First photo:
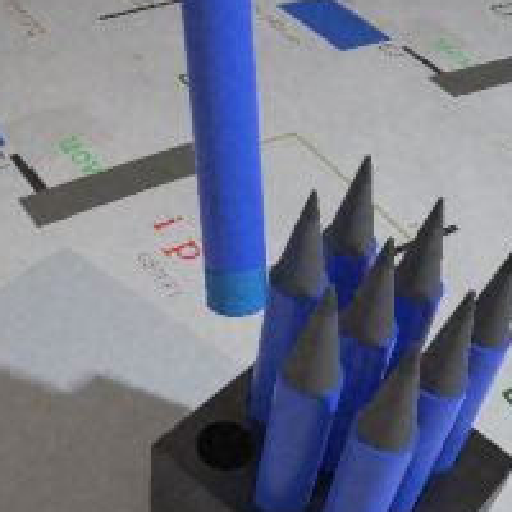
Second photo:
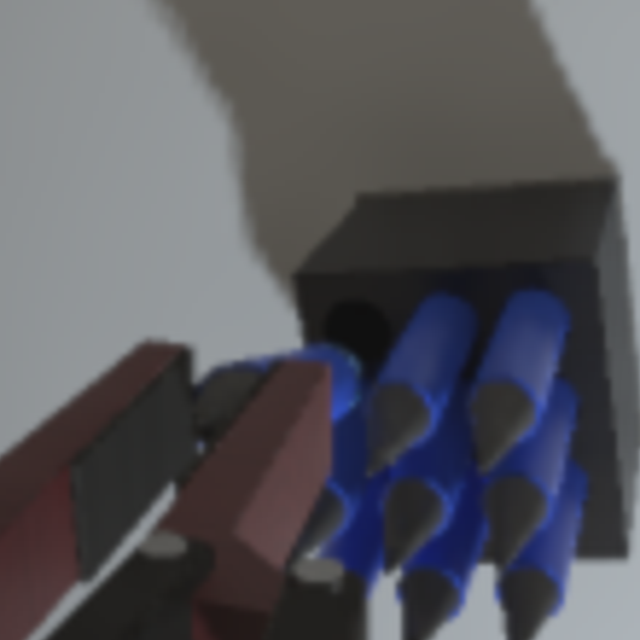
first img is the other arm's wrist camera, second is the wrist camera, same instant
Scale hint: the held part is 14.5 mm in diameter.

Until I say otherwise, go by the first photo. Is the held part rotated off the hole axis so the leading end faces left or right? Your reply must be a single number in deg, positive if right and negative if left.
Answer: 9
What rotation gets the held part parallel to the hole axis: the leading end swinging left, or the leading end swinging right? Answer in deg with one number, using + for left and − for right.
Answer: 9
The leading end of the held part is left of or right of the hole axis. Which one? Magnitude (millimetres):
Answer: left, 1 mm
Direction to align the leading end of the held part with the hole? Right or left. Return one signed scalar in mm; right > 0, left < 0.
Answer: 1
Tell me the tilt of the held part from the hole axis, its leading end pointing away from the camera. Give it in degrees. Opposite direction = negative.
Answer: -19
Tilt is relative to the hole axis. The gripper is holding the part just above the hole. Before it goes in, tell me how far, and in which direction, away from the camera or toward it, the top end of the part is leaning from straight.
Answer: 19 degrees, away from the camera
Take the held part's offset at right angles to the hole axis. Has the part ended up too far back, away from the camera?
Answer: Yes
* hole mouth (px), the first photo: (225, 445)
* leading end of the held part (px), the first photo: (237, 305)
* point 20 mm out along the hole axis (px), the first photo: (231, 399)
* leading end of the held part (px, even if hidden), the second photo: (327, 380)
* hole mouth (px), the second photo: (357, 332)
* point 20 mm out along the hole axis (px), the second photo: (335, 363)
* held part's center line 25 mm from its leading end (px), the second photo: (308, 388)
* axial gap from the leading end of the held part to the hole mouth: 45 mm
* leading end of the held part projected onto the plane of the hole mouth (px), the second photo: (378, 306)
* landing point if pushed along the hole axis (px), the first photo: (223, 420)
